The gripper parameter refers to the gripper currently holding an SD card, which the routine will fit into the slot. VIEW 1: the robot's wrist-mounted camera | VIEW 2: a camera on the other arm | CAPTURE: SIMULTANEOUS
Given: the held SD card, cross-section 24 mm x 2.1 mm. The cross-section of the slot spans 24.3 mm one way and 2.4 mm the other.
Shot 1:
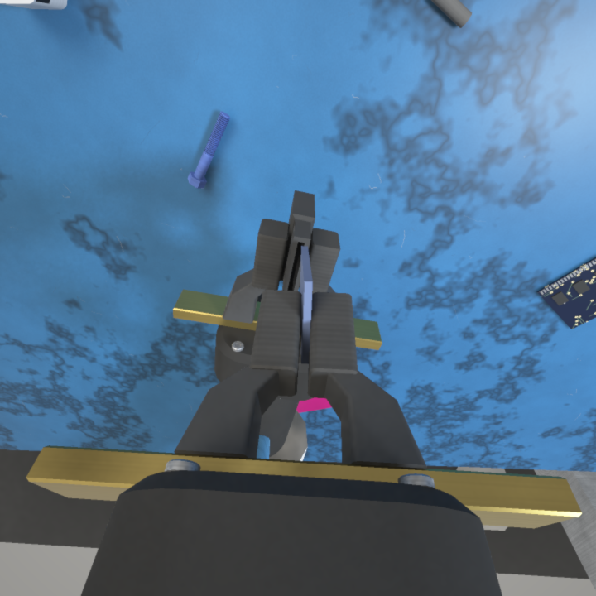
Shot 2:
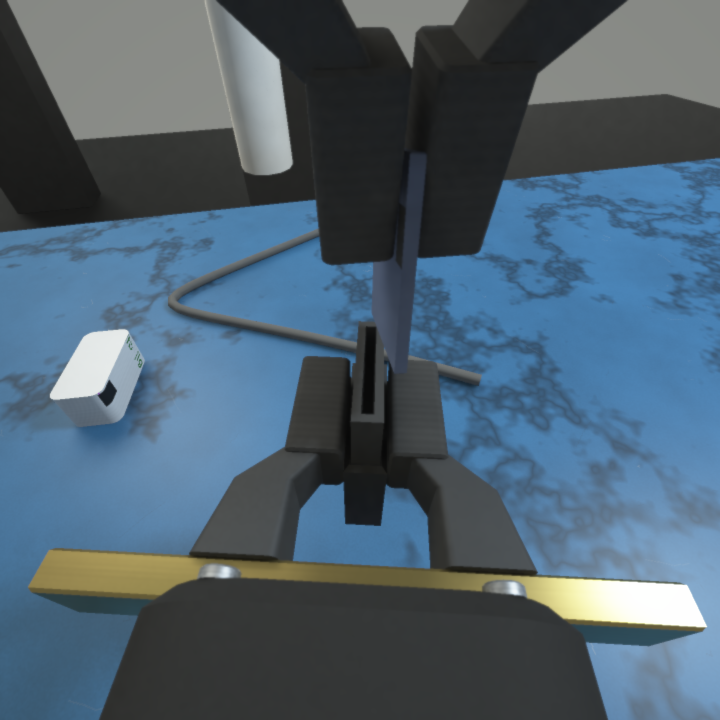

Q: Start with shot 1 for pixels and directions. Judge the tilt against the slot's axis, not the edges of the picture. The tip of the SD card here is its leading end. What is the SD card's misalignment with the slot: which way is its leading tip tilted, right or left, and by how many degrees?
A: Left, 2 degrees

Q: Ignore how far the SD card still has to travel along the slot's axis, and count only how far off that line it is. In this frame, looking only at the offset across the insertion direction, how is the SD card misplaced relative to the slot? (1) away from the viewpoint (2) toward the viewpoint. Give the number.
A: 2

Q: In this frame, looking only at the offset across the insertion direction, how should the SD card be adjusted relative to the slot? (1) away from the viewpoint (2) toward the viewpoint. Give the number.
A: 1

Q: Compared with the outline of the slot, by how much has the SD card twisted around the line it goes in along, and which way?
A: Anticlockwise, 10°.

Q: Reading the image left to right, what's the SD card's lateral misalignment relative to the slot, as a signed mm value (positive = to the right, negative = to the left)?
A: +3 mm

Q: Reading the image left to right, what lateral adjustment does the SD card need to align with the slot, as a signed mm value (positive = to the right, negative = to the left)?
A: -3 mm

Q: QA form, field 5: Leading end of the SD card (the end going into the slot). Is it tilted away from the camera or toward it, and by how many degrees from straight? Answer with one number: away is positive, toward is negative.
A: 13°

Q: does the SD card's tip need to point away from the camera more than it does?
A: no
